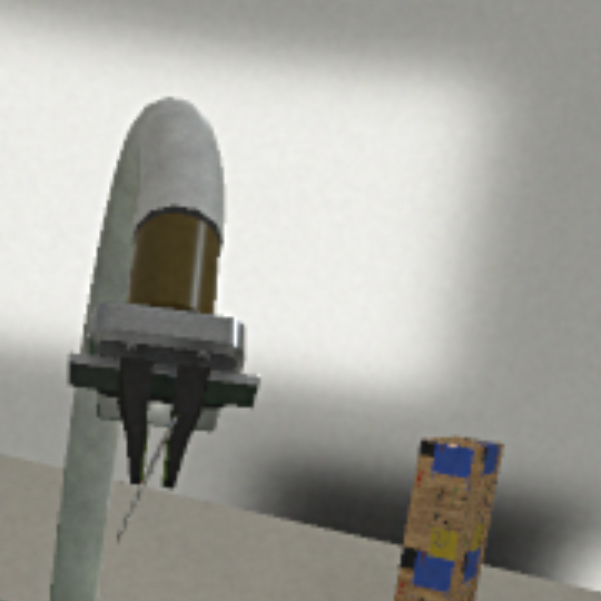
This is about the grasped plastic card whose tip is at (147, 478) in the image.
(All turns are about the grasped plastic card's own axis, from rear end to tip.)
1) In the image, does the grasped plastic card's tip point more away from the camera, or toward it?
Toward
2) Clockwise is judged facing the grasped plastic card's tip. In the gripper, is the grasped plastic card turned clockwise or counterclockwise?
Clockwise
